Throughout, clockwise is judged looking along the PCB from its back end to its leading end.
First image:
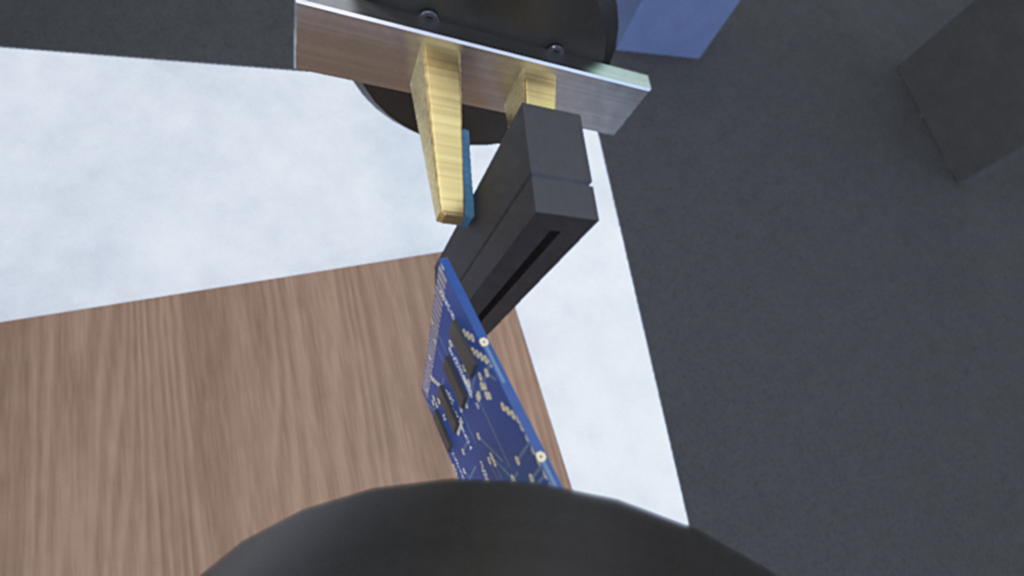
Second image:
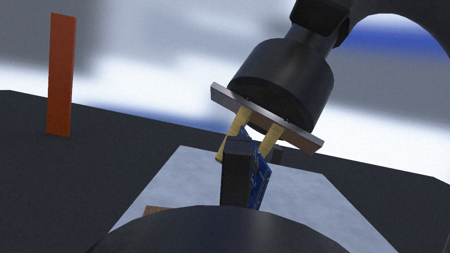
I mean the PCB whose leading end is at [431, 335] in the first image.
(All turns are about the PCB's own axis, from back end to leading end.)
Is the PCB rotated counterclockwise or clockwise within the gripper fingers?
Clockwise
